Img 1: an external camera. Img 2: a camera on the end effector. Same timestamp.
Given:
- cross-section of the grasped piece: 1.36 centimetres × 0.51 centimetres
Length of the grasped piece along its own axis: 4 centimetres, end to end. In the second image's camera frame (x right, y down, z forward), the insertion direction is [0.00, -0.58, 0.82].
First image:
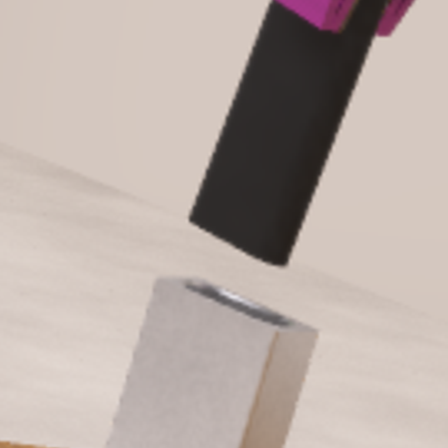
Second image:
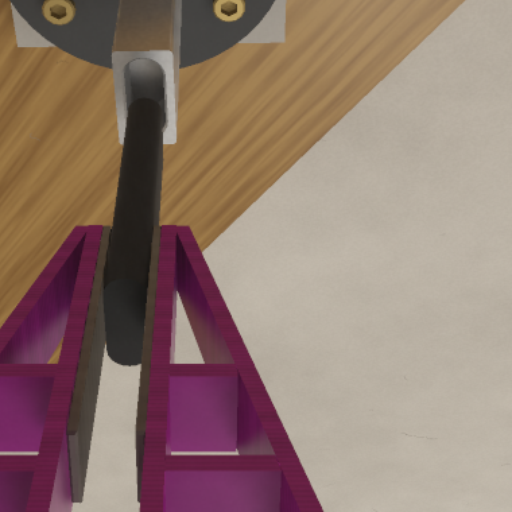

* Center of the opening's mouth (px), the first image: (237, 303)
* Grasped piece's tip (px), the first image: (237, 242)
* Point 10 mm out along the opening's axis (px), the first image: (263, 220)
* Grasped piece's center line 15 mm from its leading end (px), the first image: (283, 120)
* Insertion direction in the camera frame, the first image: [-0.27, 0.95, 0.15]
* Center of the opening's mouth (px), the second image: (145, 99)
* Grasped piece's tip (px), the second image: (145, 136)
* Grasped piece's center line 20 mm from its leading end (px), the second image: (137, 218)
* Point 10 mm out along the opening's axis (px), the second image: (141, 138)
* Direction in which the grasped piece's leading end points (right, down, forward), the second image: [0.00, -0.51, 0.86]
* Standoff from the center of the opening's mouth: 7 mm
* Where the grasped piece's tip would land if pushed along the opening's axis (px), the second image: (147, 111)
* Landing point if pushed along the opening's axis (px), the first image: (220, 296)
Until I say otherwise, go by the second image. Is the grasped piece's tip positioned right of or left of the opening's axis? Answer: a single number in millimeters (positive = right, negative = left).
+1
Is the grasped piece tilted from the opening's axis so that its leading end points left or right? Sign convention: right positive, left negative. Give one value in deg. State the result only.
+0.6
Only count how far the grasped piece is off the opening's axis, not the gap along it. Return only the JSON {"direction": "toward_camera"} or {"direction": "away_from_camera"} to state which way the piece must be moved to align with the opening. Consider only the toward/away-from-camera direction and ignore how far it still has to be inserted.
{"direction": "toward_camera"}
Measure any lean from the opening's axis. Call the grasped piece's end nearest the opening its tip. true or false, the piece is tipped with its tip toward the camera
false
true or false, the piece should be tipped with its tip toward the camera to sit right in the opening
true
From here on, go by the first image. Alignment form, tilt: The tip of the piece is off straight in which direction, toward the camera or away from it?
The tip is off straight by 2.3° away from the camera.
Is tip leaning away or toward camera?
away
